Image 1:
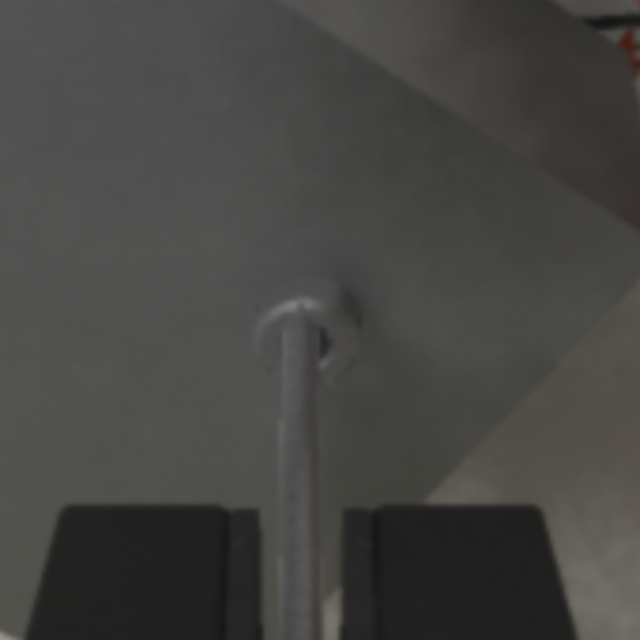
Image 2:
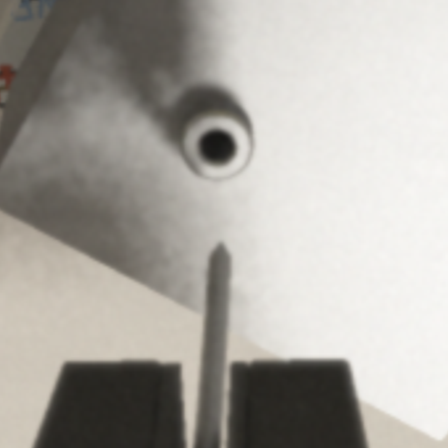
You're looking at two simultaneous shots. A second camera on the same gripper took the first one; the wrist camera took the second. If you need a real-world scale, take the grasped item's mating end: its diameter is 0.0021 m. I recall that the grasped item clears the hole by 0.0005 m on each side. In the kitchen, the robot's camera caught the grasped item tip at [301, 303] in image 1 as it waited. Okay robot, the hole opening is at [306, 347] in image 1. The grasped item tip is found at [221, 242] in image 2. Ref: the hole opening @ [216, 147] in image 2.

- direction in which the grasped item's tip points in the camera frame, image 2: [0.01, -0.65, 0.76]
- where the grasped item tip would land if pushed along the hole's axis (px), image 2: [220, 216]
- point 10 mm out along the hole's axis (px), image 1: [298, 449]
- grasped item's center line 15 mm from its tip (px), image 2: [215, 333]
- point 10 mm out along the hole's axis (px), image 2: [218, 201]

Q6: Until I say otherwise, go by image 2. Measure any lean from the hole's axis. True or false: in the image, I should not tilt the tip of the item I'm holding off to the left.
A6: False

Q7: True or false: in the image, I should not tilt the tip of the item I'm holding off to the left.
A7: False

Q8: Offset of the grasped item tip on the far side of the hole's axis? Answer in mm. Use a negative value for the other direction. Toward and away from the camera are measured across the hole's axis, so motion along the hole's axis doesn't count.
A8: 7

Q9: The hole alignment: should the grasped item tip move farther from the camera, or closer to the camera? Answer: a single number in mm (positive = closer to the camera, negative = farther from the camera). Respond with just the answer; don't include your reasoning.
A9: 7

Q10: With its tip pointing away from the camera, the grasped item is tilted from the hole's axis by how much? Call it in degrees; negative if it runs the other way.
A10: 0
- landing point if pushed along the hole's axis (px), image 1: [305, 257]
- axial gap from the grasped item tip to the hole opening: 5 mm
